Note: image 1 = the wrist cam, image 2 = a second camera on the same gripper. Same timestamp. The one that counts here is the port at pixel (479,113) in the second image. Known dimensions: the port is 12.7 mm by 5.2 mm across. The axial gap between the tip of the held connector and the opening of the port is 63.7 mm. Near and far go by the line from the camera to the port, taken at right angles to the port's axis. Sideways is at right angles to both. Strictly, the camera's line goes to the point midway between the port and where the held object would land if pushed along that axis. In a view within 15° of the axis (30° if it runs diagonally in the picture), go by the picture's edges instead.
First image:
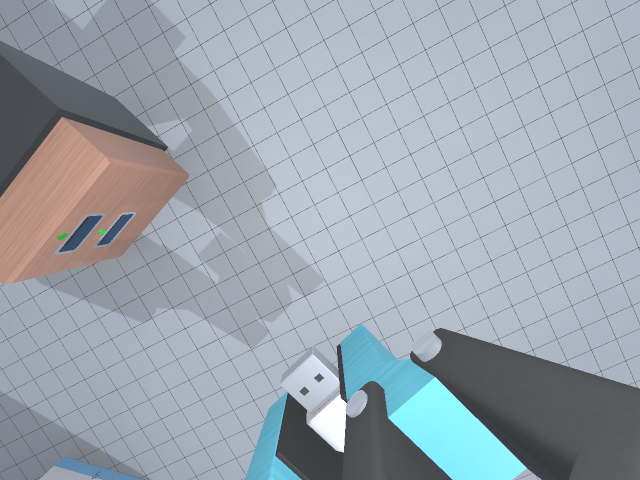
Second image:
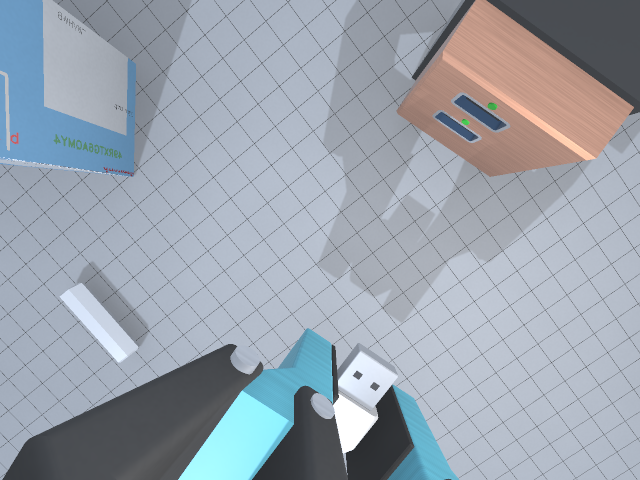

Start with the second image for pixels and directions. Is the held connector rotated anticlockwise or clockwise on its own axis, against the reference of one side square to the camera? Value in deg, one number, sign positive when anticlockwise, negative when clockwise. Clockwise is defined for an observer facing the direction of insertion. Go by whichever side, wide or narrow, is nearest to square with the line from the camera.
-25.8
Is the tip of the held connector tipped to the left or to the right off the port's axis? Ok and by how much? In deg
Right, 2.3 degrees
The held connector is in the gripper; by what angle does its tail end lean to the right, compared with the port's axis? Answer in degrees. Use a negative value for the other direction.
-2.3
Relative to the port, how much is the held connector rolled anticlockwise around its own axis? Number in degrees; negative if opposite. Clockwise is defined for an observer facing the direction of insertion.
0.0
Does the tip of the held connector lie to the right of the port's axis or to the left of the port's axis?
Right
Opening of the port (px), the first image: x=81, y=233
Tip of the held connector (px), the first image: x=296, y=364
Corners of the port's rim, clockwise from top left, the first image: x=87, y=216, x=103, y=215, x=75, y=249, x=57, y=252
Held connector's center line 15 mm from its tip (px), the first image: x=337, y=402
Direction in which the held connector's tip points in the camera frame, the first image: [-0.70, -0.70, -0.08]
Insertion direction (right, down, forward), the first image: [-0.73, -0.68, -0.06]
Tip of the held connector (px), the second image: x=378, y=358
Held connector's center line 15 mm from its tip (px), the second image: x=344, y=402
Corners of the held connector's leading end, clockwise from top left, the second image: x=358, y=341, x=394, y=366, x=399, y=376, x=360, y=350
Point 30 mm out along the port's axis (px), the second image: x=407, y=219
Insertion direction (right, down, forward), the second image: [0.54, -0.83, -0.10]
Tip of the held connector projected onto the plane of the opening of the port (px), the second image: x=530, y=143
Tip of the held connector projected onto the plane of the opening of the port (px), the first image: x=107, y=194
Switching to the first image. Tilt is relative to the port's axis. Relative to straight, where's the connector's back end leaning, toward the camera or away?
It's leaning away from the camera.
